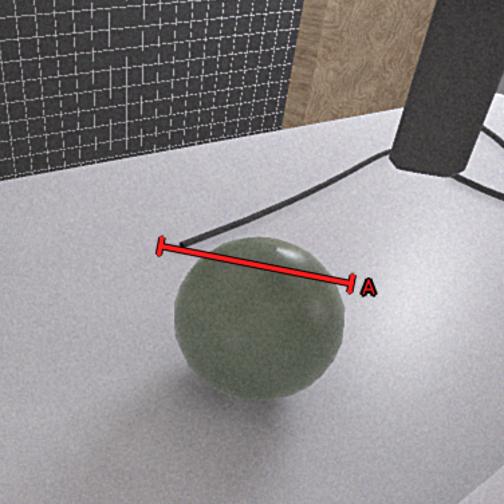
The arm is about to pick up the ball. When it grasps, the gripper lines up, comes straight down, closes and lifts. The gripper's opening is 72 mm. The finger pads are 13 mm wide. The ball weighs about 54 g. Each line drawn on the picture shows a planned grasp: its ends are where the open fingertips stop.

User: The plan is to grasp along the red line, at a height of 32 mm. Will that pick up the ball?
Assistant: No
